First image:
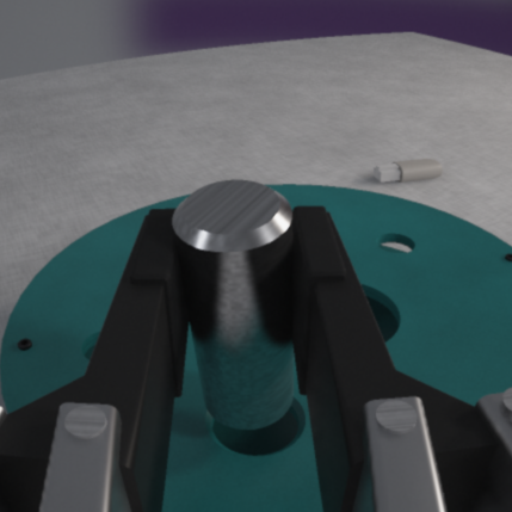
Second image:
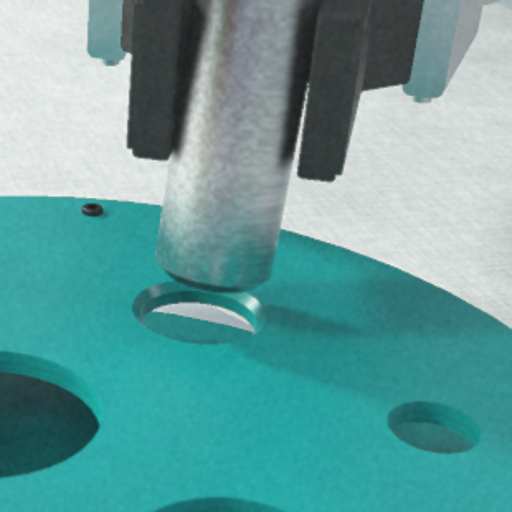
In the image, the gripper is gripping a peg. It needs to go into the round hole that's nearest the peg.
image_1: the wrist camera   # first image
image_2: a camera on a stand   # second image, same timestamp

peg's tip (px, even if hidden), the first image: [248, 398]
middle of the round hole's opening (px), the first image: [255, 418]
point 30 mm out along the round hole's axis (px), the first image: [256, 319]
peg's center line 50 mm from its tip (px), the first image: [232, 218]
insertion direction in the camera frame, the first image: [0.02, 0.90, 0.44]
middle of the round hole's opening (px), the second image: [199, 310]
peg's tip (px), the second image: [211, 275]
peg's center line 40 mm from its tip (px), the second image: [251, 41]
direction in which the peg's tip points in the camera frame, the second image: [-0.14, 0.90, 0.42]
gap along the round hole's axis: 7.1 mm
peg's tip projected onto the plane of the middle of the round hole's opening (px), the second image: [207, 311]
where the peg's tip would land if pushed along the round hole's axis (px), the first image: [248, 418]
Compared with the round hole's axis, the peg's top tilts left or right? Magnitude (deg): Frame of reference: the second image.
right, 4°
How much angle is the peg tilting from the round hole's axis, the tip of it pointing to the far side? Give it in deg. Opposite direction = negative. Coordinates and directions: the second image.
-7
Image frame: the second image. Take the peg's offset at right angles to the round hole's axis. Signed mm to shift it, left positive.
1.6 mm
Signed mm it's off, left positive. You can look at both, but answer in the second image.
-1.6 mm
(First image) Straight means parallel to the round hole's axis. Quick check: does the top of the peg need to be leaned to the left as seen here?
No.
